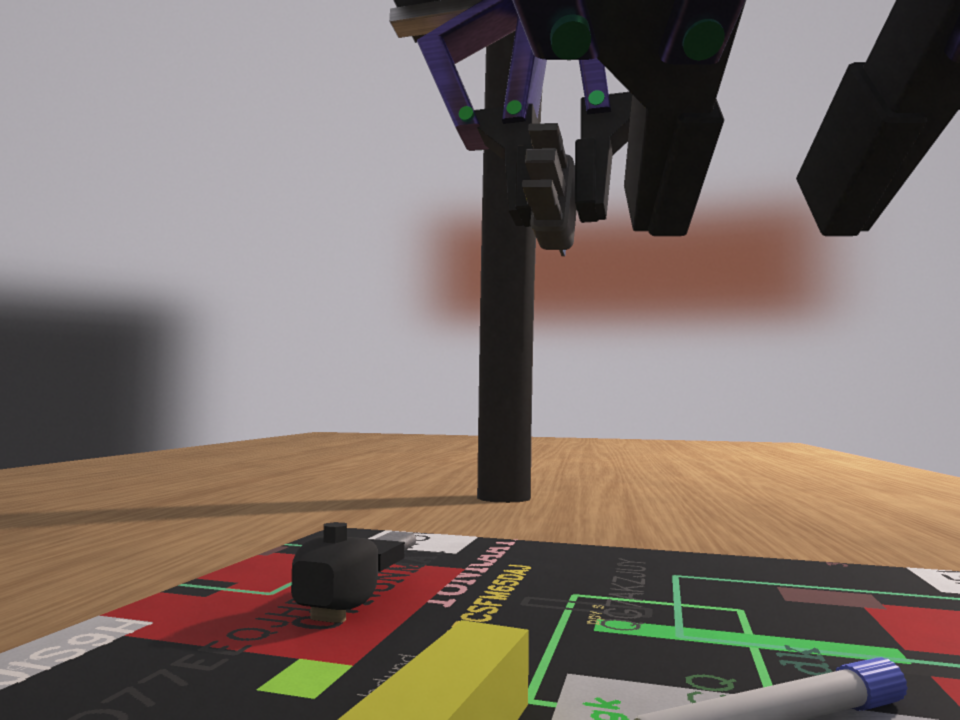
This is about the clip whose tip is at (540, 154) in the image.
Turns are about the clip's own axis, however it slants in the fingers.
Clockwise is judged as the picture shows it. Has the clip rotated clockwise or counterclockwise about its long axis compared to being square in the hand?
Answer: clockwise
